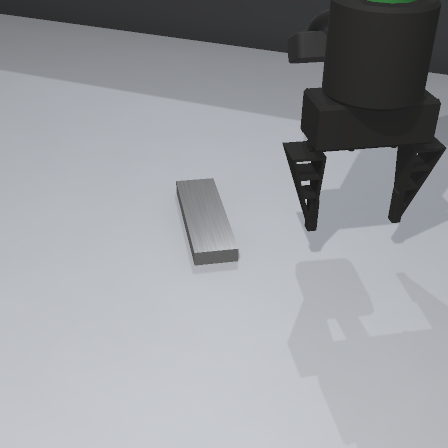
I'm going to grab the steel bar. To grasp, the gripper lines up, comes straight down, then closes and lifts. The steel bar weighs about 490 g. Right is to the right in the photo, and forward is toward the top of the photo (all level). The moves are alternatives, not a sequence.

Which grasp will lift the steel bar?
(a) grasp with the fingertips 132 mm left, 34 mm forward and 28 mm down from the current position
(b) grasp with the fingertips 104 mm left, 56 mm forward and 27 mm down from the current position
(a)
